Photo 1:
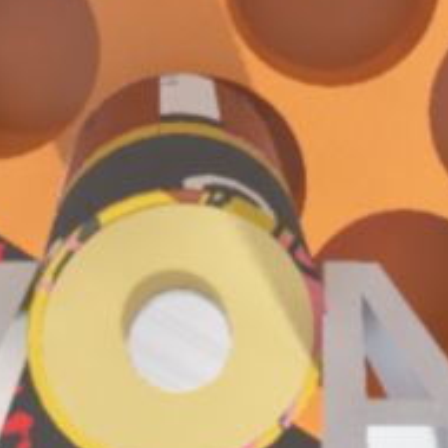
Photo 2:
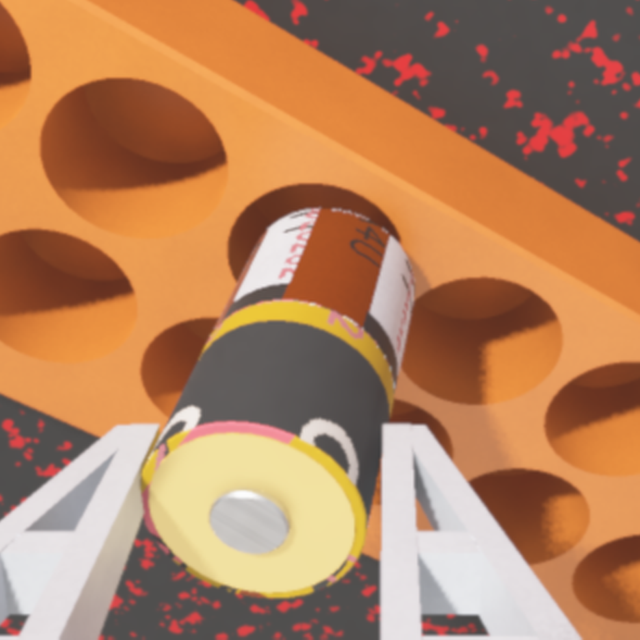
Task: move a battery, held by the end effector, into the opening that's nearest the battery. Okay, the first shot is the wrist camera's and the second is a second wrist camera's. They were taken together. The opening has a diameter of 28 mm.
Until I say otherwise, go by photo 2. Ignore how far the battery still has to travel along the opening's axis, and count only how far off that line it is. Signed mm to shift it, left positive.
3.0 mm
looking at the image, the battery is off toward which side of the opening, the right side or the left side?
the right side
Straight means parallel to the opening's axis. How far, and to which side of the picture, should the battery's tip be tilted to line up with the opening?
7° to the left
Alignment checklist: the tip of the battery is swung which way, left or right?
right
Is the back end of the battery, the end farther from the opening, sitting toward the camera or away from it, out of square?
Toward the camera
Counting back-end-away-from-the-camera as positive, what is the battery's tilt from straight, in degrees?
-5 degrees
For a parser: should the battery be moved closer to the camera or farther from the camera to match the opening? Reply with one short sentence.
It should be moved closer to the camera.
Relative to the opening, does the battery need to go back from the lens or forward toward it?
Forward toward the lens, 1.4 mm.
